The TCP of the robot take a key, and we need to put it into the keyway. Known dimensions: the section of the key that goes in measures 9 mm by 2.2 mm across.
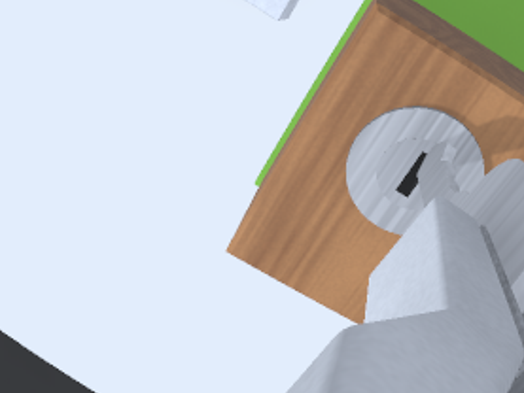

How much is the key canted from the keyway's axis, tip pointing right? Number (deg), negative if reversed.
-4
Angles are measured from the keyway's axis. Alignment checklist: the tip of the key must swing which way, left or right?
right
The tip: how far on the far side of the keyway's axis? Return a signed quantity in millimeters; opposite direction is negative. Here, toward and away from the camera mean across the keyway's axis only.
-4
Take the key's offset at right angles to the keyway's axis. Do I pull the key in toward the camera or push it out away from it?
Push it out away from the camera, 4 mm.
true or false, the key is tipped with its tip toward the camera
false
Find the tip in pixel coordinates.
[434, 154]
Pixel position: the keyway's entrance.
[415, 174]
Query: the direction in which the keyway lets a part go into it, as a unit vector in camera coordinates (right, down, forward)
[0.09, -0.40, 0.91]
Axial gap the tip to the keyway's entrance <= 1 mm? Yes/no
Yes
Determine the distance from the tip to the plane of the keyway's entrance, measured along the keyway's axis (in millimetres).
0 mm
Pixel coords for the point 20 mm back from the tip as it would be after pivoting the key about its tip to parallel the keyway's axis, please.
[438, 197]
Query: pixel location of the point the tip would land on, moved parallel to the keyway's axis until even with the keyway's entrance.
[434, 153]
